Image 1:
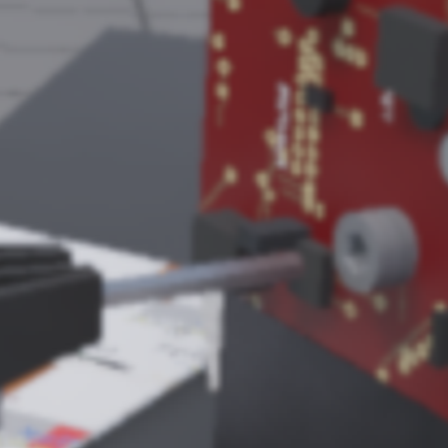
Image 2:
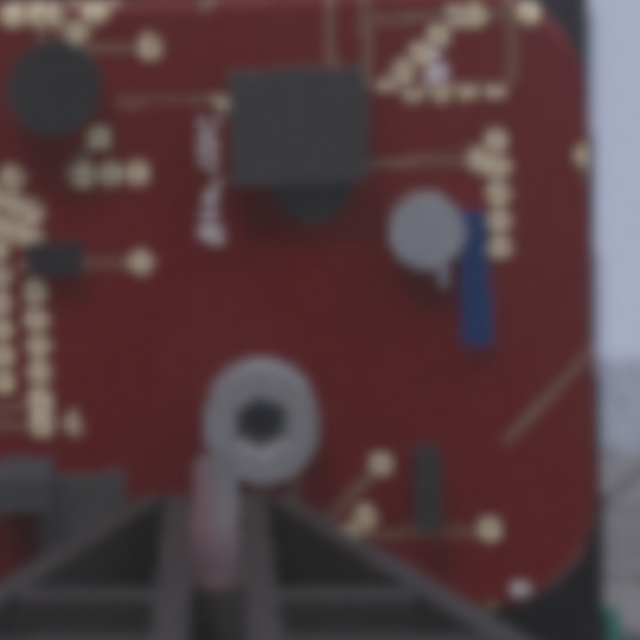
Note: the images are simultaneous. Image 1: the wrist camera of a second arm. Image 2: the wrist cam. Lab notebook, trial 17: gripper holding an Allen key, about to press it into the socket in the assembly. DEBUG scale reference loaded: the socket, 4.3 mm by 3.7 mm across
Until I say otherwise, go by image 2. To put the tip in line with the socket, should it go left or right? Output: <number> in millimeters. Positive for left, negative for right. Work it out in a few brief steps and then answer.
Tip at (215, 470), socket at (261, 427)
Gap along the axis ≈ 5.3 mm
Pushed straight in, it lands at (215, 455)
Its miss has a component of 46.3 px left
Scale that way ≈ 12.8 px/mm
Offset = 46.3 / 12.8 = 3.6 mm
Answer: -3.6
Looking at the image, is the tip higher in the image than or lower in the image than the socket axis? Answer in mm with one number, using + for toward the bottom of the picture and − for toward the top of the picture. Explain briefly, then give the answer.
Tip at (215, 470), socket at (261, 427)
Gap along the axis ≈ 5.3 mm
Pushed straight in, it lands at (215, 455)
Its miss has a component of 27.8 px toward the bottom of the picture
Scale that way ≈ 12.59 px/mm
Offset = 27.8 / 12.59 = 2.2 mm
Answer: +2.2
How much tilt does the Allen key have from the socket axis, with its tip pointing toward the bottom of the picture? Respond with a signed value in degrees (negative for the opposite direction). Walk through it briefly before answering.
Tip at (215, 470)
30 mm back along its center line: (216, 577)
If it were straight, that would be at (215, 580)
The difference has a component of 2.6 px toward the top of the picture
At about 15.32 px/mm, that's 2.6 / 15.32 = 0.2 mm
Its tail end leans asin(0.2 / 30) = 0° that way
Answer: 0
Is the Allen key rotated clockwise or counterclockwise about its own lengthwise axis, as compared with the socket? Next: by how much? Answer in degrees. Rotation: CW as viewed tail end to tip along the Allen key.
Can't tell exactly from this view: somewhere between 25 degrees clockwise and 10 degrees counterclockwise. A closer look or another angle would help.
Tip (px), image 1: (297, 266)
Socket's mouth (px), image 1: (356, 252)
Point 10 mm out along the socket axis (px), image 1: (280, 264)
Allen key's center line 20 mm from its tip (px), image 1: (139, 289)
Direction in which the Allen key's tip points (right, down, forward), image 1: [0.76, -0.13, 0.64]
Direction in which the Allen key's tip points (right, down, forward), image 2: [0.01, -0.09, 1.00]
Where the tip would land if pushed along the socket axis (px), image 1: (336, 260)
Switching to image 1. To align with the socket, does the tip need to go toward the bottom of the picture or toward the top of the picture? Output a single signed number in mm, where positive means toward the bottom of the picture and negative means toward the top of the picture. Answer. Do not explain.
-0.5
